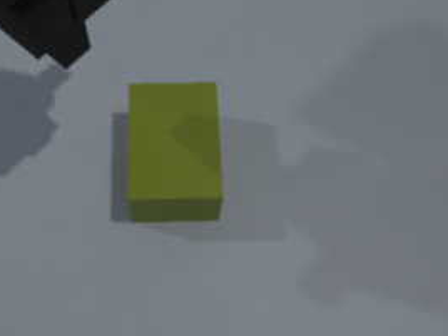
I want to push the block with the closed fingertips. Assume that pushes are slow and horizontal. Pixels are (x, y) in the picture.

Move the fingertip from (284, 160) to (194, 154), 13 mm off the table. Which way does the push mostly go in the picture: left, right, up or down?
left

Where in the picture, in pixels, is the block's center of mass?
(174, 152)

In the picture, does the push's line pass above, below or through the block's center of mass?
Through it

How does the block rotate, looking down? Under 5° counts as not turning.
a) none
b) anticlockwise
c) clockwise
a
